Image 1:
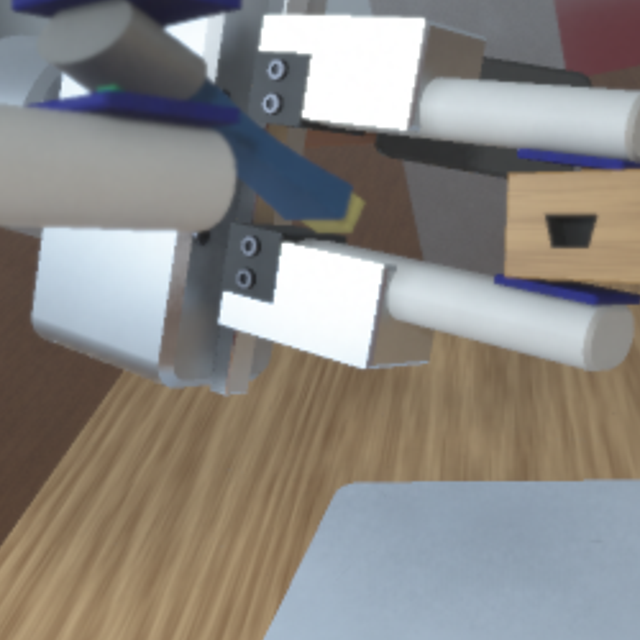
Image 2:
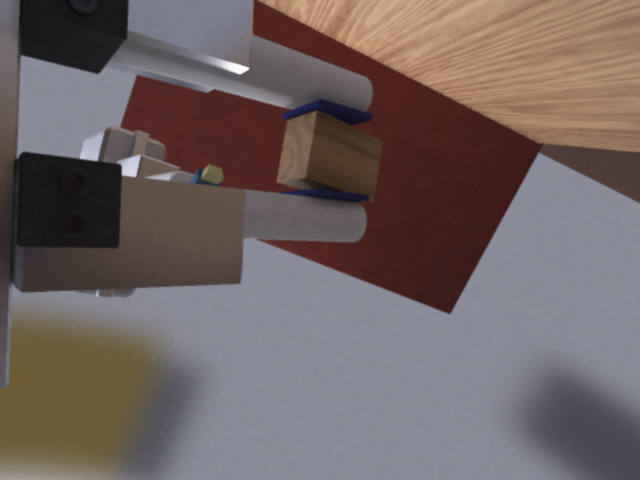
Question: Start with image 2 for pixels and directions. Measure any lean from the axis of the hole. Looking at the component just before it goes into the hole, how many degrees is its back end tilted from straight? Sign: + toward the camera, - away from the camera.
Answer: +8.4°

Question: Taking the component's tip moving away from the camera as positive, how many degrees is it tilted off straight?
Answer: 8.4°

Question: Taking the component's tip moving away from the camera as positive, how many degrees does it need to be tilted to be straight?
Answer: -8.4°

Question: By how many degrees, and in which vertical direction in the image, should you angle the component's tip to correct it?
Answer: 19.3° down

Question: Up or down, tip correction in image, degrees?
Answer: Down 19.3°

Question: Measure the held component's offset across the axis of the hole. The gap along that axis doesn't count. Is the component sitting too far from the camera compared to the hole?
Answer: No

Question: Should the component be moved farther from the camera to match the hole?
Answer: Yes

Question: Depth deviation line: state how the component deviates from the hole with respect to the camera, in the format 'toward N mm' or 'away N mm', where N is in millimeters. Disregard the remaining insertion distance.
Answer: toward 5.9 mm

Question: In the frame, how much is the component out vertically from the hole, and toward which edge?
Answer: 3.0 mm, toward the top edge

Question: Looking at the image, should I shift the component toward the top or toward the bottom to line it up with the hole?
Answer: Shift it toward the bottom of the image.

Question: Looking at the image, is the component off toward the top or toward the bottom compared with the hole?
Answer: It's off toward the top of the image.
